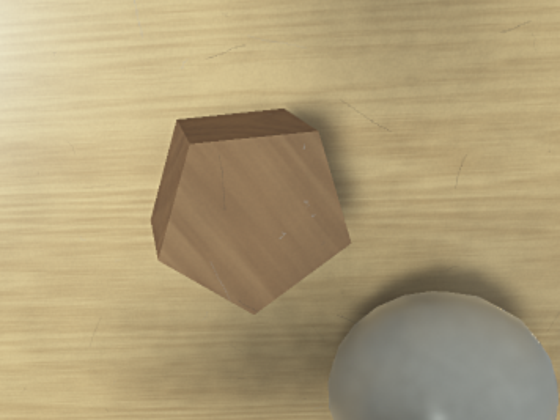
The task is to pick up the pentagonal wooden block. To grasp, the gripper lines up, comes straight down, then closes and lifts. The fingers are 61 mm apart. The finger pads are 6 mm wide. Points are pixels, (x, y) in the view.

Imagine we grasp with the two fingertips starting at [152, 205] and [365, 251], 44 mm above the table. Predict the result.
The fingers miss it, and close on air.
